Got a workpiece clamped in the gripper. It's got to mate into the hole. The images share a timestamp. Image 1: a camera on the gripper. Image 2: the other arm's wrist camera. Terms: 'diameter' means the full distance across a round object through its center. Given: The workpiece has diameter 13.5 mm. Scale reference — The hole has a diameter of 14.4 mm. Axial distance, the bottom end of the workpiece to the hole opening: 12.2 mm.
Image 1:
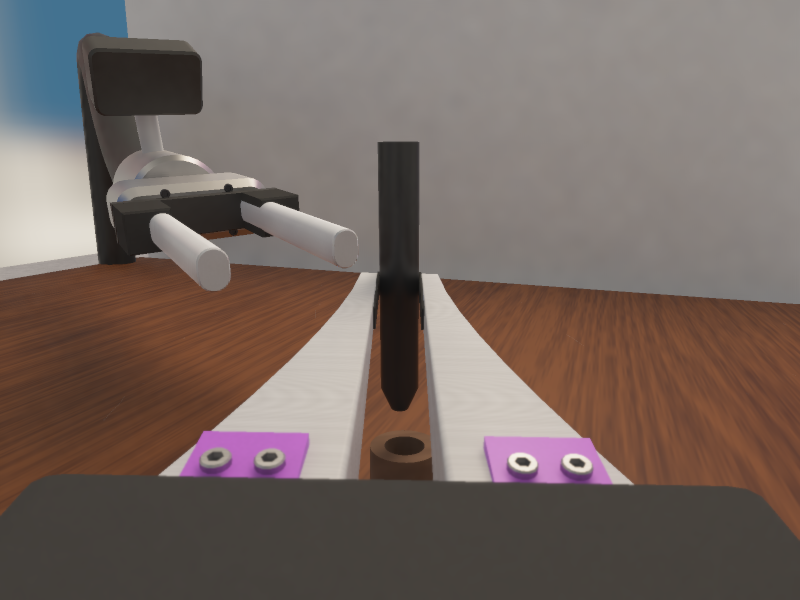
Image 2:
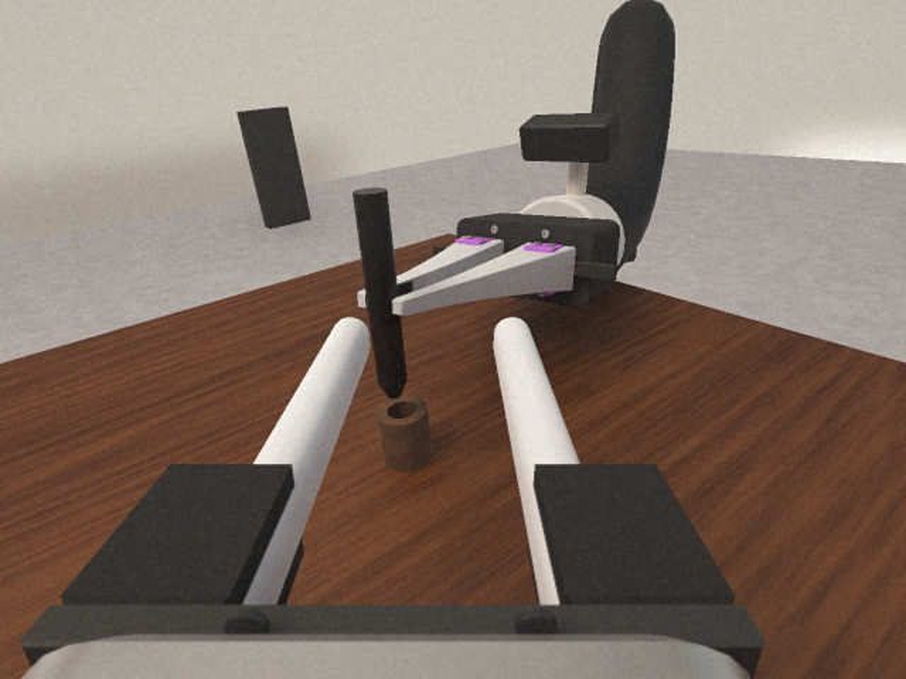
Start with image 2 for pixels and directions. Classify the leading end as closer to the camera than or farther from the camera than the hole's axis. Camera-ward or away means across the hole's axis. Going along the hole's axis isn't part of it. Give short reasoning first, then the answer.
Image 2: leading end at [394, 395], hole at [401, 409]
Image 1: leading end at [399, 407], hole at [404, 445]
Let g be the gap along the axis, d the offset away from image 2's camera, and s the offset to the right in image 2
s ≈ -2.4 mm
In image 2 it looks 7.2 mm out along the axis: 0.83 g + 0.56 d = 7.2
In image 1 it looks 13.3 mm out along the axis: 0.89 g - 0.33 d - 0.32 s = 13.3
Solving: g = 12.2 mm, d = -5.2 mm
Final answer: closer

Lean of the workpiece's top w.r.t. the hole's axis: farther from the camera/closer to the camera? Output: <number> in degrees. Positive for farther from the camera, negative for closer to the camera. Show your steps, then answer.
If it were straight, the workpiece would be seen about 58° from end-on
It's seen about 59° from end-on
Its top leans 59 - 58 = 1° farther from the camera, so its leading end points closer to the camera
Final answer: 1

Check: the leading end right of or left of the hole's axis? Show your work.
Leading end at [394, 395], hole at [401, 409]
Gap along the axis ≈ 12.2 mm
Pushed straight in, it lands at [397, 417]
Its miss has a component of 5.1 px left
Scale that way ≈ 2.12 px/mm
Offset = 5.1 / 2.12 = 2.4 mm
Final answer: left
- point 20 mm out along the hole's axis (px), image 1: [405, 393]
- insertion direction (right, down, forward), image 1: [-0.01, 0.97, 0.23]
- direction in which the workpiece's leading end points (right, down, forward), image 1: [0.00, 0.97, 0.26]
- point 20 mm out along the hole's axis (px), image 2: [396, 374]
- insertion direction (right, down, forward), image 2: [0.08, 0.89, 0.45]
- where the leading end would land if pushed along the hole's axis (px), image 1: [399, 438]
